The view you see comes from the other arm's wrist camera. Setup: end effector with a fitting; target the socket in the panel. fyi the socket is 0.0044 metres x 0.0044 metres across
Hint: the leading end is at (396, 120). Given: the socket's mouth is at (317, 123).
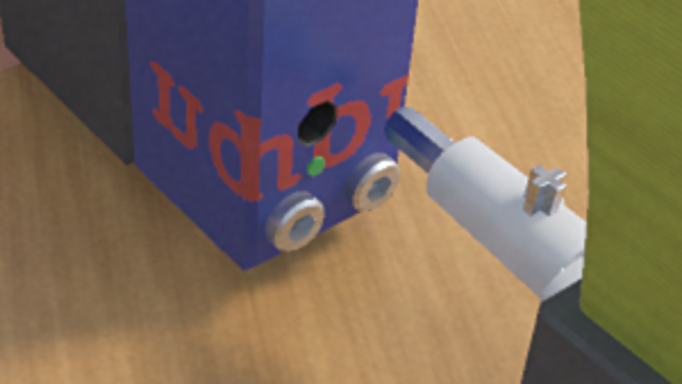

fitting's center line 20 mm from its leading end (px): (544, 244)
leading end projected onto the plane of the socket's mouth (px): (369, 99)
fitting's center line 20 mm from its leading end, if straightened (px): (546, 237)
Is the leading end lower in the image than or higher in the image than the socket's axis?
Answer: higher
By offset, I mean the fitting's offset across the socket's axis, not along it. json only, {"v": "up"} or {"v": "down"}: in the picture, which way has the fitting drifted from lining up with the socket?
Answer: {"v": "up"}
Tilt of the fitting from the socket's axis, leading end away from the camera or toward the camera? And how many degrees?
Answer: toward, 1.5°
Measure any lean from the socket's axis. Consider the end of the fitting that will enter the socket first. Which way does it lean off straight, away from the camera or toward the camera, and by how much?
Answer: Toward the camera, 1.5°
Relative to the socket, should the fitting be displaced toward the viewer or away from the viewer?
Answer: Toward the viewer
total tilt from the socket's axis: 2.2°
